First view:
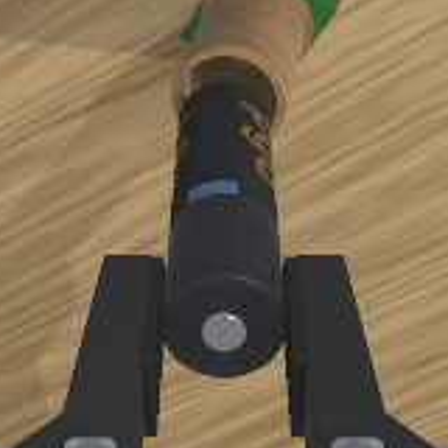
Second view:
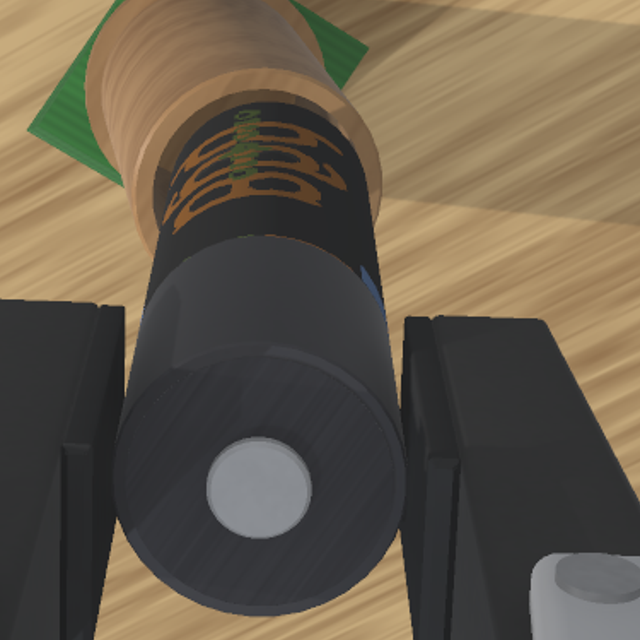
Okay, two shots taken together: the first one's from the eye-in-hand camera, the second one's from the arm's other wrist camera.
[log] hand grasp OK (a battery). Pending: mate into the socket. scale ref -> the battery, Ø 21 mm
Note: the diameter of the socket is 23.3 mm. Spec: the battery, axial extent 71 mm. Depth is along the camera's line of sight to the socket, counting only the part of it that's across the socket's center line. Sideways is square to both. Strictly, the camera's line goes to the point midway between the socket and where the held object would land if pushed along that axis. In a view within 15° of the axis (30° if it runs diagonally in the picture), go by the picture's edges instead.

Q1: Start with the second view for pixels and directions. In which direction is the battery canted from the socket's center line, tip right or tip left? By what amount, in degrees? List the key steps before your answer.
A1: Tip at [268, 197]
50 mm back along its center line: [262, 376]
If it were straight, that would be at [366, 386]
The difference has a component of 88.0 px left
At about 12.42 px/mm, that's 88.0 / 12.42 = 7.1 mm
Its back end leans asin(7.1 / 50) = 8° that way, so its tip points right
So: 8° right

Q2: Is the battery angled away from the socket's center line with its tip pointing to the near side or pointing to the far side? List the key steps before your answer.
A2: Tip at [268, 197]
50 mm back along its center line: [262, 376]
If it were straight, that would be at [366, 386]
The difference has a component of 52.6 px to the near side
At about 11.38 px/mm, that's 52.6 / 11.38 = 4.6 mm
Its back end leans asin(4.6 / 50) = 5° that way, so its tip points to the far side
So: far side

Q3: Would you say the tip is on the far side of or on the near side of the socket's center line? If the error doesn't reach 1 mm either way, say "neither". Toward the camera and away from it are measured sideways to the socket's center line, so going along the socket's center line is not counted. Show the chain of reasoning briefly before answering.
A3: The second view: tip at [268, 197], socket at [258, 192]
The first view: tip at [224, 121], socket at [228, 100]
Let g be the gap along the axis, d the offset away from the second view's camera, and s the offset to the right in the second view
s ≈ 0.7 mm
In the second view it looks 0.9 mm out along the axis: 0.34 g + 0.94 d = 0.9
In the first view it looks 4.7 mm out along the axis: 0.48 g - 0.62 d + 0.62 s = 4.7
Solving: g = 6.9 mm, d = -1.5 mm
So: near side

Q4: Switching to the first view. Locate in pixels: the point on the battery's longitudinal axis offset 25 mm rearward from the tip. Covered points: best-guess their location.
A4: [224, 180]

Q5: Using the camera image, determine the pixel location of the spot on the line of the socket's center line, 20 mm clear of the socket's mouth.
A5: [213, 142]

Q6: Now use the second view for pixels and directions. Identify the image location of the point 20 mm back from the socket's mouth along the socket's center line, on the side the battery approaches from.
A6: [289, 253]

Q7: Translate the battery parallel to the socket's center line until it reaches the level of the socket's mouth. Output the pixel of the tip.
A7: [258, 177]

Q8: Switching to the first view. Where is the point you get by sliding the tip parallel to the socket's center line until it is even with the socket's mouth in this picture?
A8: [228, 107]
